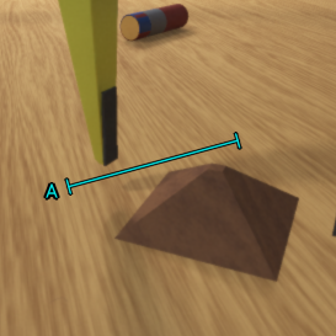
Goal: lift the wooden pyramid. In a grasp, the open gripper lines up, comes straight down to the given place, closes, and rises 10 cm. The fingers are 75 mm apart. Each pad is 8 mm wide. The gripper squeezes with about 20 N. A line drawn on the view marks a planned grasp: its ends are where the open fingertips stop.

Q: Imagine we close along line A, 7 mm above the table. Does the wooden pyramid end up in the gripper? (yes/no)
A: no
